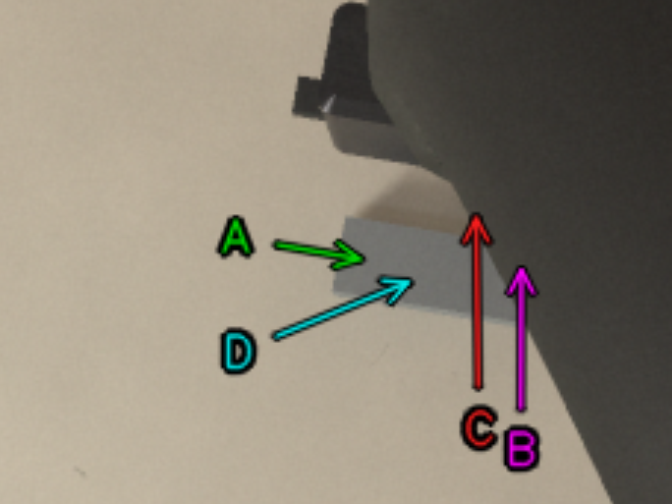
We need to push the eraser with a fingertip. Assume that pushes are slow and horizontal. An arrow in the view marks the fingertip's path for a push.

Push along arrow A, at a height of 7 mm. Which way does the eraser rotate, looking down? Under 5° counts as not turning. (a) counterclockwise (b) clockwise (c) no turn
c
